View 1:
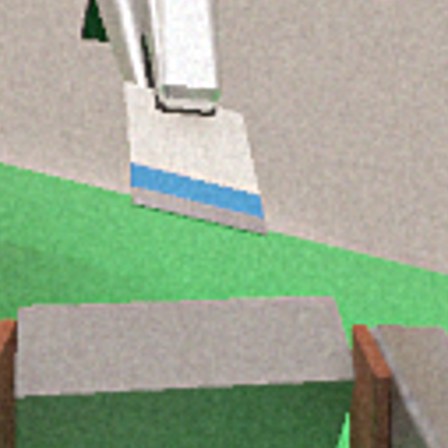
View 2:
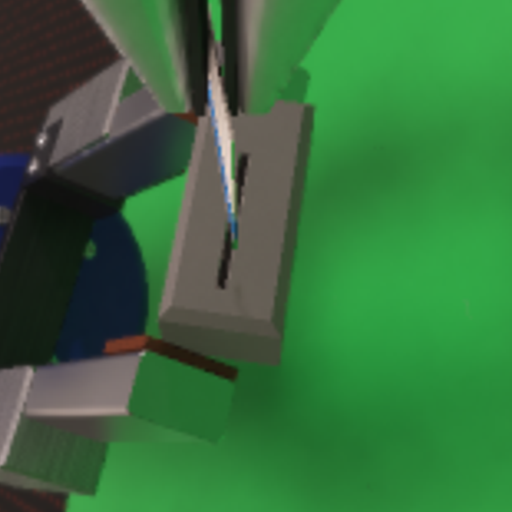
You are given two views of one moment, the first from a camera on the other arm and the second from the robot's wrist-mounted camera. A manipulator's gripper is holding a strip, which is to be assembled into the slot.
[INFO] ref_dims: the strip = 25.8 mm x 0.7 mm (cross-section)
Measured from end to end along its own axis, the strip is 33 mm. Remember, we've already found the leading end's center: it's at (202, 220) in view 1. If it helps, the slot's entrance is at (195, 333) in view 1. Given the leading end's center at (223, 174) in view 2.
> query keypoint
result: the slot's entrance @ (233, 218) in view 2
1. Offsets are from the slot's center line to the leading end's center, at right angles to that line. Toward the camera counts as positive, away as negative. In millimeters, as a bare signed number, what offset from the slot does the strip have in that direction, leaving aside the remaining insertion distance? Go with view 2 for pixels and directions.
4
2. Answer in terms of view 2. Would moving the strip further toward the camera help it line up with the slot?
No
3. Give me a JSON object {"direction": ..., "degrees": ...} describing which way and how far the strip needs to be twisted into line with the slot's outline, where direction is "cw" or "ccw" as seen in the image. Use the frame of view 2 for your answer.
{"direction": "cw", "degrees": 18}
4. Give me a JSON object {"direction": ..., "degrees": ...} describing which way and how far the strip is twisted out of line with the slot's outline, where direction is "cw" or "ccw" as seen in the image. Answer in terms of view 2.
{"direction": "ccw", "degrees": 18}
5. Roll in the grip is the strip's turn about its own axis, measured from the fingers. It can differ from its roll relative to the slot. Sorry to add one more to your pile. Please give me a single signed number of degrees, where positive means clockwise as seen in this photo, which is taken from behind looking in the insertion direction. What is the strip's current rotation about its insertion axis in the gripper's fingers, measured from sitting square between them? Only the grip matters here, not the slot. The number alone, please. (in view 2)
-11
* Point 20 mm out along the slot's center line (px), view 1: (181, 235)
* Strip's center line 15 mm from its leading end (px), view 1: (193, 161)
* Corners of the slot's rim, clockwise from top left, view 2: (241, 153), (249, 154), (225, 288), (216, 287)
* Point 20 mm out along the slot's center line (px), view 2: (231, 162)
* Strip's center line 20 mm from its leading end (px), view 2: (219, 108)
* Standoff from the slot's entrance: 23 mm
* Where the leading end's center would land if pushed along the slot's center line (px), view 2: (225, 237)
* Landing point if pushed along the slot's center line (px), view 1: (221, 329)
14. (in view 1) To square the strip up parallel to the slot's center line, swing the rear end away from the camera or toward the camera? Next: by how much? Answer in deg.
0°
